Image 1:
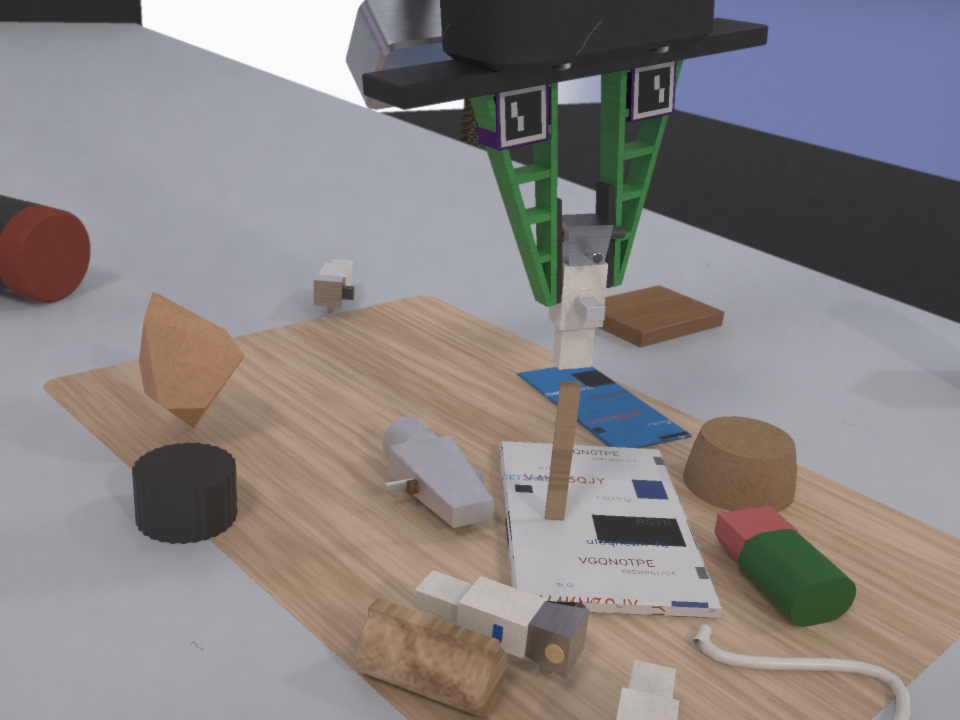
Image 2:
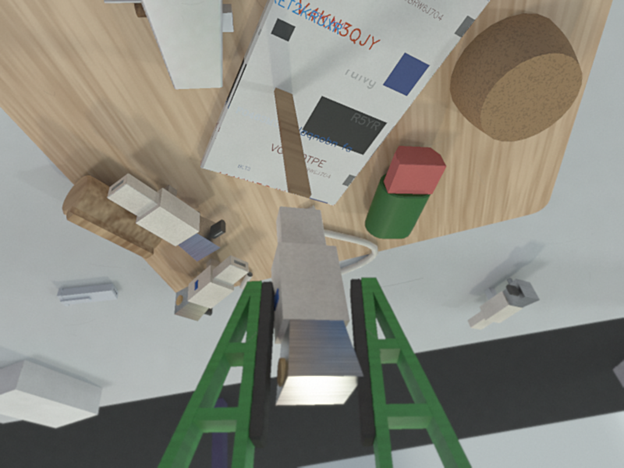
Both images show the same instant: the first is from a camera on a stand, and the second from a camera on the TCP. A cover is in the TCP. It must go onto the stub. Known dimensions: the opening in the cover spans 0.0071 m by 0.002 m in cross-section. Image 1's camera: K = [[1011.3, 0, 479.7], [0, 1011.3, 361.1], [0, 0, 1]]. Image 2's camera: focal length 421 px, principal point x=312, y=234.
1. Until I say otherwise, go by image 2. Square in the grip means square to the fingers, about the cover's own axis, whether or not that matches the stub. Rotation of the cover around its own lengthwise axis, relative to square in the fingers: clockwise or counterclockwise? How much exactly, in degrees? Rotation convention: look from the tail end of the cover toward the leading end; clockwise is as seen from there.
clockwise, 16°
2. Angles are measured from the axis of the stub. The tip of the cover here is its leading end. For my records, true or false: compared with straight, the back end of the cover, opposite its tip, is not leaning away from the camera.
True
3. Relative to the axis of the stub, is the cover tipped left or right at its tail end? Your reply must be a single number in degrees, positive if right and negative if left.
-2
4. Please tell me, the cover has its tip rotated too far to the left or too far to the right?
Too far to the right.
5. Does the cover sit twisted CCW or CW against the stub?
It sits twisted 15° CCW.
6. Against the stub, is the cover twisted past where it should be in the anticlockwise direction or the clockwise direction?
anticlockwise
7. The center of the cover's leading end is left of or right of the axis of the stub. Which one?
left
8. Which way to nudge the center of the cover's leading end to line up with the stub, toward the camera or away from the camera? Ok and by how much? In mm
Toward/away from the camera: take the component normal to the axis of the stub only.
toward, 1.1 mm
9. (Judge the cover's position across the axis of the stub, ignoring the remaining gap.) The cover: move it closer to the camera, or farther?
Closer
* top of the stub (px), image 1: x=570, y=381
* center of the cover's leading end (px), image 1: x=571, y=365
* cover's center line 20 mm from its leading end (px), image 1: x=576, y=306
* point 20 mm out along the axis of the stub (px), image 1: x=577, y=325
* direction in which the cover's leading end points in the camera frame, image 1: [-0.03, 0.92, 0.39]
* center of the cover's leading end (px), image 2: x=298, y=215
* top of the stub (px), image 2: x=300, y=194
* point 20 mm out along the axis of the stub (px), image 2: x=309, y=250
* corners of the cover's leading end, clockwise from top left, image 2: x=279, y=205, x=321, y=209, x=315, y=224, x=275, y=221
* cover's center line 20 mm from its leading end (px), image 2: x=304, y=275
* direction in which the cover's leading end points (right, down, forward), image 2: [-0.10, -0.75, 0.66]
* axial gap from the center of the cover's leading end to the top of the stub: 6.7 mm
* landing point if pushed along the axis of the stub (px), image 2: x=295, y=198
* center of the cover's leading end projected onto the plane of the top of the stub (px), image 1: x=569, y=383
